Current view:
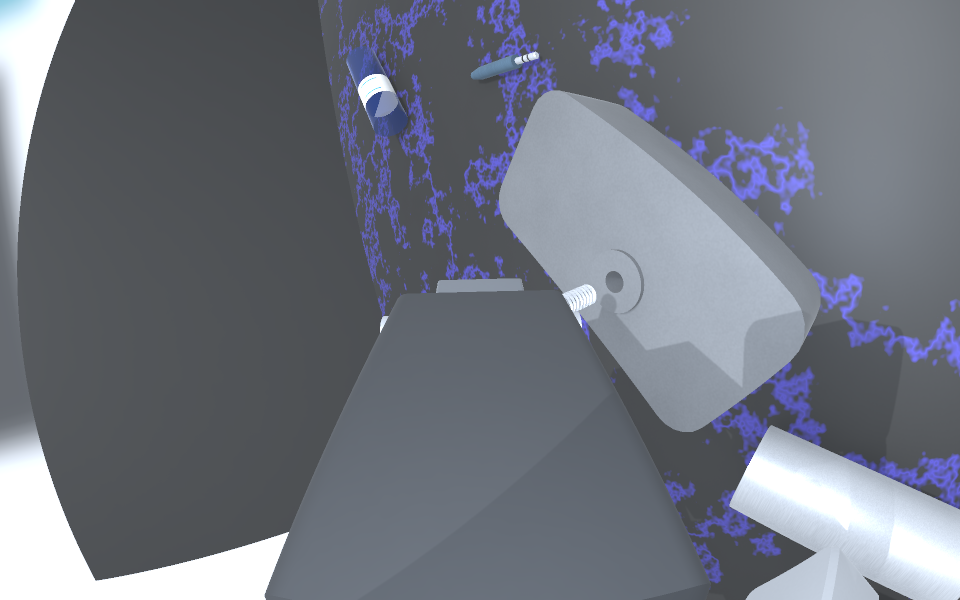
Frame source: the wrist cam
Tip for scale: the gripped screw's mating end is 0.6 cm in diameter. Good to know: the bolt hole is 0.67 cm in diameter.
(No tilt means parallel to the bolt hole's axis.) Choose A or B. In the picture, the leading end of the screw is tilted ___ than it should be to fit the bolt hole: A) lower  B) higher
B
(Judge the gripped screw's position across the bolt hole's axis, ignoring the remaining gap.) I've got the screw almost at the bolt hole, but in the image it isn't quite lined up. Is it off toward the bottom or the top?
bottom
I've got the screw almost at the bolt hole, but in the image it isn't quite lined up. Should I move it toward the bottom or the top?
top
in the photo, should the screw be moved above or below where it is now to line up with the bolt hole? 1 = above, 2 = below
1
